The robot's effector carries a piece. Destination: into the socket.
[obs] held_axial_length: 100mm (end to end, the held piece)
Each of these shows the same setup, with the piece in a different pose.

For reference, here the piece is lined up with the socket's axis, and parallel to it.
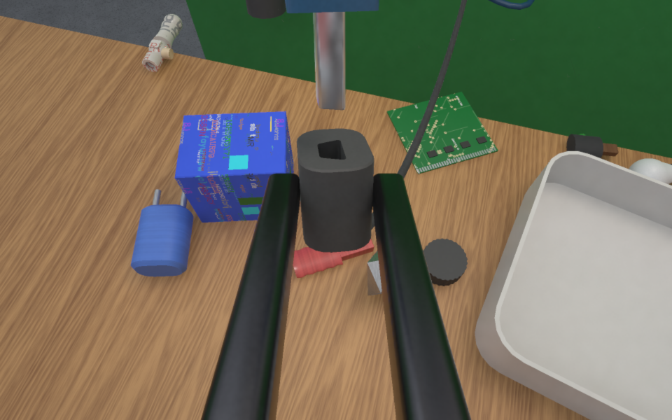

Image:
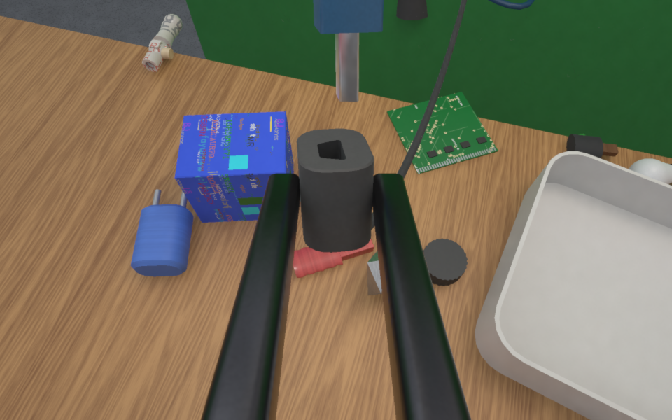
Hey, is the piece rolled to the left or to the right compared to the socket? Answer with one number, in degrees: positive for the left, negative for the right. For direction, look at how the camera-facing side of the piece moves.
-0.8

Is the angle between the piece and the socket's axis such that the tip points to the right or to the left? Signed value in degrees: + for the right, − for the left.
0.3

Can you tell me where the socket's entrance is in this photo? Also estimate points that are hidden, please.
(330, 149)

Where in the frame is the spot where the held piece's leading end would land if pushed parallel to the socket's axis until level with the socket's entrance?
(346, 101)
